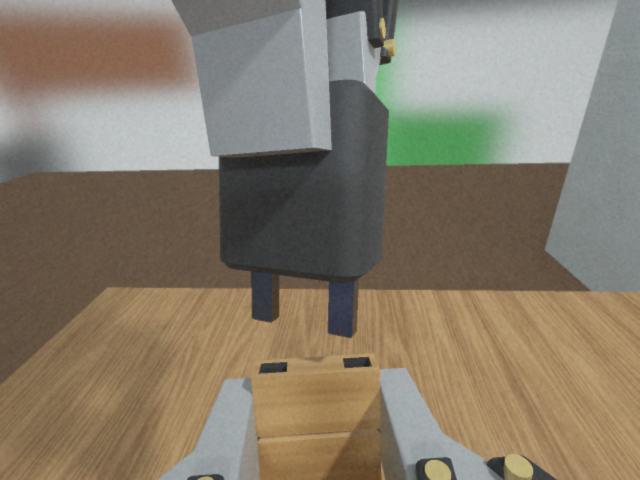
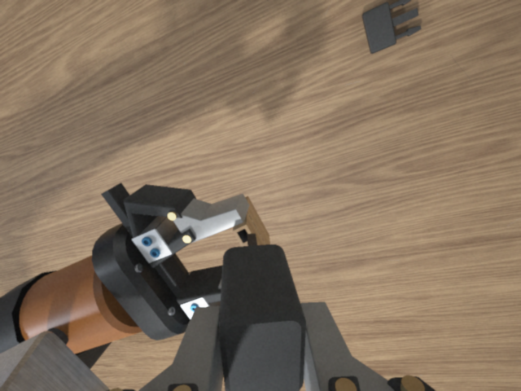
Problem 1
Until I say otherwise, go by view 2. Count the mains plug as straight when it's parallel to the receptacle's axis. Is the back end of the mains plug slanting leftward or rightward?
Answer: It slants rightward.
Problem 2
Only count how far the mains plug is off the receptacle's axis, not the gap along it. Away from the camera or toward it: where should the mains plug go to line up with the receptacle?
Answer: Away from it
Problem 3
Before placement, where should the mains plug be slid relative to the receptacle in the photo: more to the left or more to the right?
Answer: It should be slid more to the right.
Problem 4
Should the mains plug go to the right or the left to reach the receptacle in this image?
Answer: The right
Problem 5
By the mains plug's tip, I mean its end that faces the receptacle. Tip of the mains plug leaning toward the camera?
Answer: Yes
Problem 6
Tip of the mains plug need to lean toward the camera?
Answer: No
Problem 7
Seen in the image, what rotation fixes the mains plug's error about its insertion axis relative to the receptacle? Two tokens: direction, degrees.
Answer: anticlockwise 25
